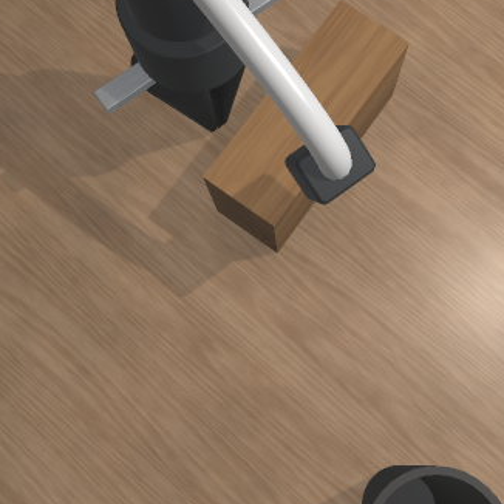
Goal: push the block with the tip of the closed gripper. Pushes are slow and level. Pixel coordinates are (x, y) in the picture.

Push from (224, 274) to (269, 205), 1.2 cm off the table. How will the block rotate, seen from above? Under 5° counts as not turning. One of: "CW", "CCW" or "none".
none
